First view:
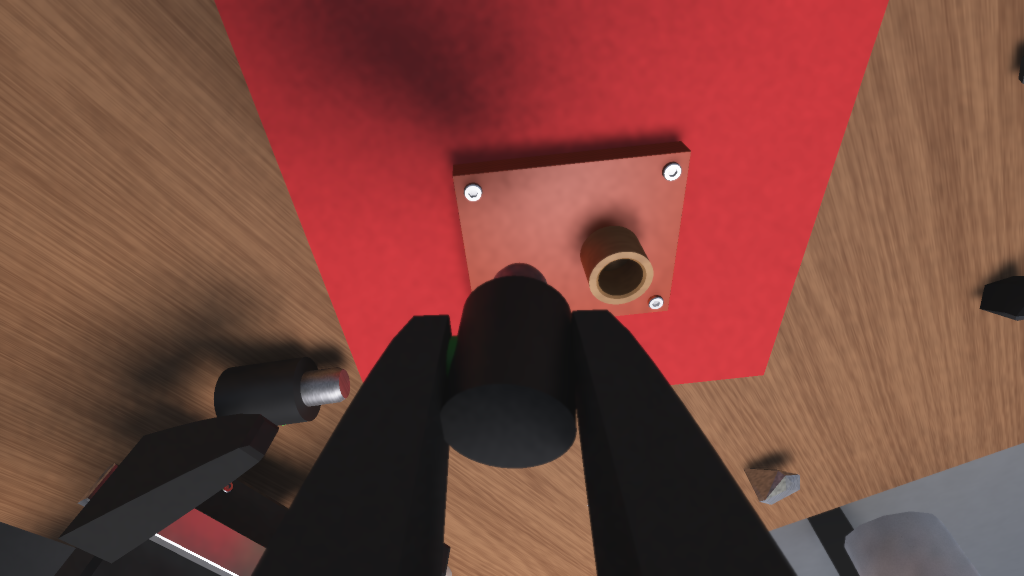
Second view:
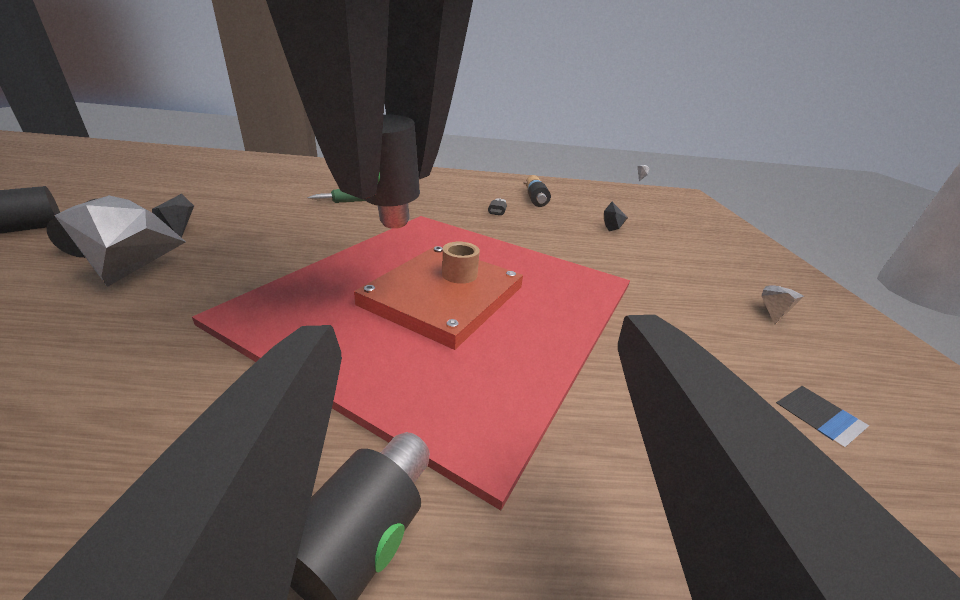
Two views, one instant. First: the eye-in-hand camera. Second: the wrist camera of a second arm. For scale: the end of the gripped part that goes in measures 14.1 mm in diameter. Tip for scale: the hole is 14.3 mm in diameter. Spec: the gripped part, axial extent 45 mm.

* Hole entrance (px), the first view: (621, 279)
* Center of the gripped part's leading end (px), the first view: (520, 281)
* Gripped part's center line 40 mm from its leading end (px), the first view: (509, 406)
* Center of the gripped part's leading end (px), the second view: (395, 222)
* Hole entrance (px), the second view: (461, 249)
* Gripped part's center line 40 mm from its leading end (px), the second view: (384, 137)
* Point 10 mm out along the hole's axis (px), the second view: (462, 232)
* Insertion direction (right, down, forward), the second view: [-0.08, 0.84, 0.53]
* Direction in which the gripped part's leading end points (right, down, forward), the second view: [-0.02, 0.77, 0.64]
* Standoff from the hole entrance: 20.3 mm
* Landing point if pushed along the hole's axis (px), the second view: (396, 260)
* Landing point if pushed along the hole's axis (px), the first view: (514, 240)
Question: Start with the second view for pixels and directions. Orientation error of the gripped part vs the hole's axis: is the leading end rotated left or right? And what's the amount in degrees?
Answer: Right, 4°
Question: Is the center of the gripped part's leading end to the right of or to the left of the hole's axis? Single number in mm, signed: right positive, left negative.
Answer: -33.8
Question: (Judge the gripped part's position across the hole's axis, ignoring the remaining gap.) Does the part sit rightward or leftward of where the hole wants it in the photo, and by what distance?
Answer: Leftward, 33.8 mm
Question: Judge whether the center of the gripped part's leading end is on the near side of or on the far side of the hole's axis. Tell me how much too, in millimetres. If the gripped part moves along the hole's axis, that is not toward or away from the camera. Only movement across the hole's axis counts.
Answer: Near side, 15.4 mm
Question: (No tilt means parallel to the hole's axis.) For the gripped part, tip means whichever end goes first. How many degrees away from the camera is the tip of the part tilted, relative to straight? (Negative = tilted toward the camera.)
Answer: 7°
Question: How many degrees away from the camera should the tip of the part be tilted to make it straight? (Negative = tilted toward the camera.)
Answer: -7°
